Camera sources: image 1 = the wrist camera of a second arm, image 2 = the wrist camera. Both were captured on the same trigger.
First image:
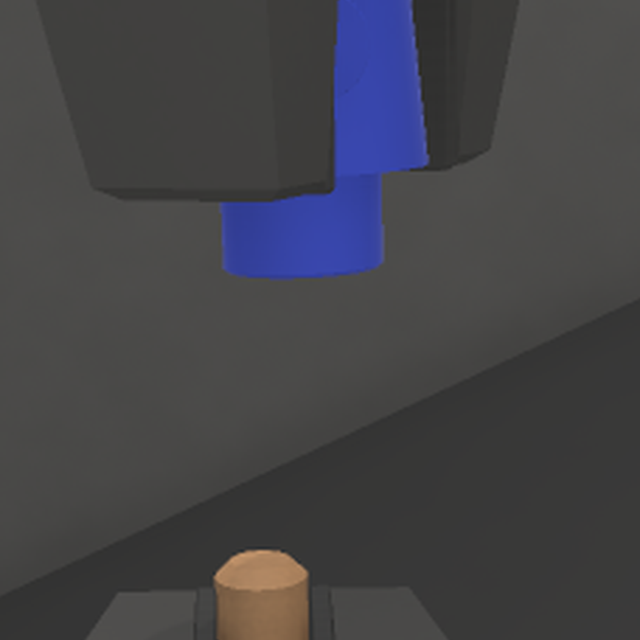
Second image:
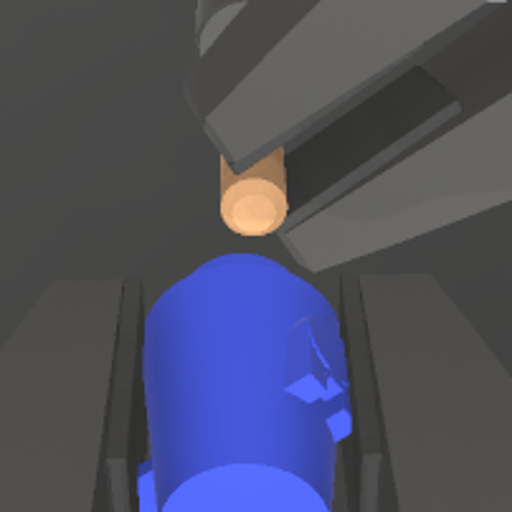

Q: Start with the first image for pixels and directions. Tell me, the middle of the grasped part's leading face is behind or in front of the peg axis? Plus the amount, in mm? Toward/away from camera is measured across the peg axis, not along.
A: 0.5 mm in front

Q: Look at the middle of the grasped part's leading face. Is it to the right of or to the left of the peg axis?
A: Right

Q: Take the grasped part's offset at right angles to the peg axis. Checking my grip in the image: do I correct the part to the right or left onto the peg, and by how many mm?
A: Left, 4.5 mm
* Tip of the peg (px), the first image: [260, 559]
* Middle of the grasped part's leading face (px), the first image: [302, 267]
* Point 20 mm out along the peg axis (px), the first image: [252, 338]
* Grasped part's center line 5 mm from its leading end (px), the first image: [301, 206]
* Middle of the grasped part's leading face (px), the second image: [240, 304]
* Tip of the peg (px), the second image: [254, 213]
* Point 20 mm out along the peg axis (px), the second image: [257, 304]
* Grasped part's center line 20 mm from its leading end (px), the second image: [242, 421]
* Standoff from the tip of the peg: 25.8 mm
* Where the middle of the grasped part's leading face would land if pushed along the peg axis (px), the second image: [238, 185]
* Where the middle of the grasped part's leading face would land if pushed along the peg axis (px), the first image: [310, 559]

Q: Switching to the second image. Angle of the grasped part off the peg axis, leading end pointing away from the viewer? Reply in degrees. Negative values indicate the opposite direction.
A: 0
